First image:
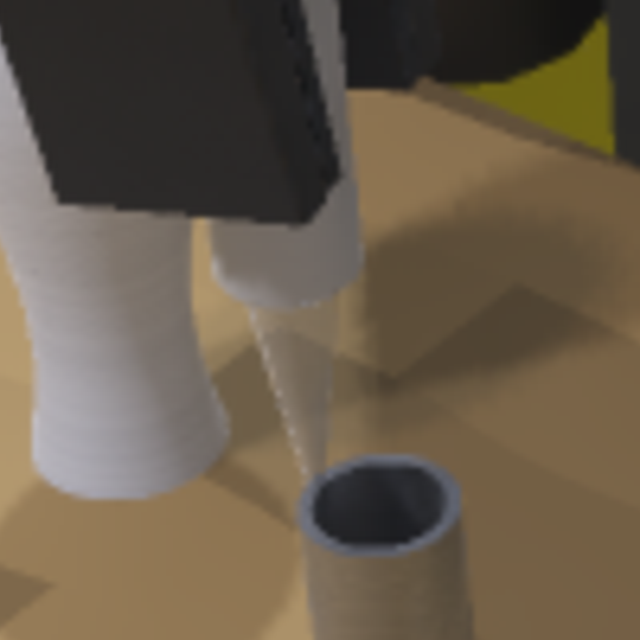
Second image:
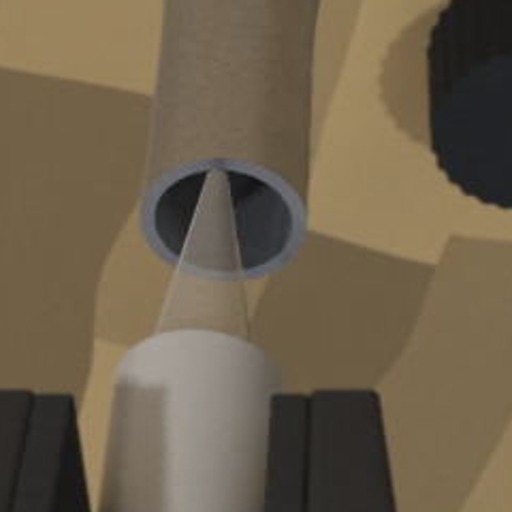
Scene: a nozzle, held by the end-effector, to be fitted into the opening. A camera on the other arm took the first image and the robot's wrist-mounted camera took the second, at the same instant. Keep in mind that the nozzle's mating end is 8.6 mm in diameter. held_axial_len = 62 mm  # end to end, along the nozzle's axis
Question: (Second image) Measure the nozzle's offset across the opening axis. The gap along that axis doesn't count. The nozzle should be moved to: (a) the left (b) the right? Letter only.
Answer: b

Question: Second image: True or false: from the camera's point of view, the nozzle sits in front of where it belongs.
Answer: True
